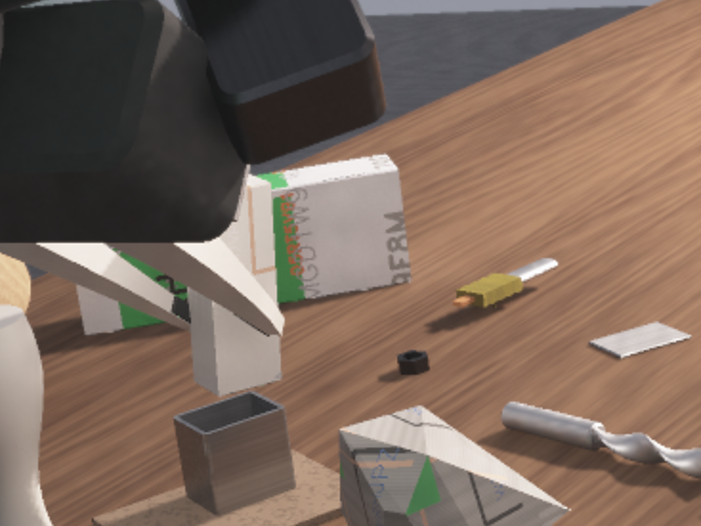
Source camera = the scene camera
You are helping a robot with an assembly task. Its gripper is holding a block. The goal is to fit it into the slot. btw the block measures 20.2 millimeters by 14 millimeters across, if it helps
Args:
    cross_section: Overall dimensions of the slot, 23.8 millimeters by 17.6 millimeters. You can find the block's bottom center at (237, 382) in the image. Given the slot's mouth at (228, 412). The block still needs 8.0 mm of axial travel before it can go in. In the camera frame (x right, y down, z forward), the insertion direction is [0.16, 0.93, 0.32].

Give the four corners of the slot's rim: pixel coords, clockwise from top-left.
(177, 416), (249, 392), (280, 407), (205, 432)
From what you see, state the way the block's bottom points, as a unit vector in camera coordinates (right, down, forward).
[0.07, 0.93, 0.35]
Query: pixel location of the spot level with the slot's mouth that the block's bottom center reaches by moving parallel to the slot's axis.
(242, 408)
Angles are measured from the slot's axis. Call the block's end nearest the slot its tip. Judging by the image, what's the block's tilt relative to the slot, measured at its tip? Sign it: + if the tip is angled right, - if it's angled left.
-5°
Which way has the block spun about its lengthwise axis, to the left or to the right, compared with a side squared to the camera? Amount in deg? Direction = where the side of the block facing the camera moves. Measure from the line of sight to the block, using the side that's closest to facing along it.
29° right
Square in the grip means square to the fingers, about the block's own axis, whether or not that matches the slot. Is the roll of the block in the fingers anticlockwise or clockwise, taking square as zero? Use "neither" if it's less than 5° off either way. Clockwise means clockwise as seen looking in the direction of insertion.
clockwise
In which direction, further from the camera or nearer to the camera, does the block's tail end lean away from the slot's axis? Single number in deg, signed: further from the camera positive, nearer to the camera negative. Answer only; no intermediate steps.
-2
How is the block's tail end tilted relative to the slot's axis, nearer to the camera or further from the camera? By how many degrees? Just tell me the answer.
2° nearer
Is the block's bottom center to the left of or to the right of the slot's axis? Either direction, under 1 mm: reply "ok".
right
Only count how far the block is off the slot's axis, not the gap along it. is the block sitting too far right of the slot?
yes
